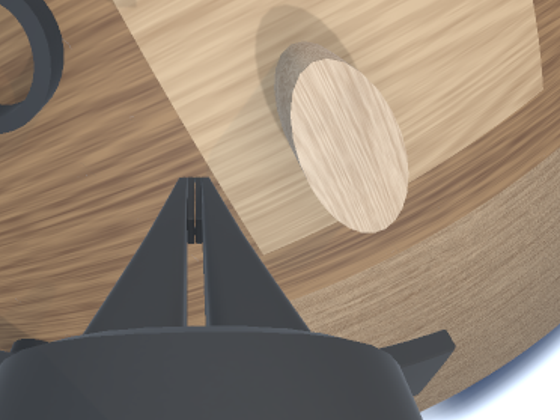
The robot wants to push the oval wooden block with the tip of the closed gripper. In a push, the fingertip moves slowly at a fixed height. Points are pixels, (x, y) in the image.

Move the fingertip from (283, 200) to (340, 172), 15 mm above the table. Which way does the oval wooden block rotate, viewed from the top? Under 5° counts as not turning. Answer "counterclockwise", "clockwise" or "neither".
counterclockwise
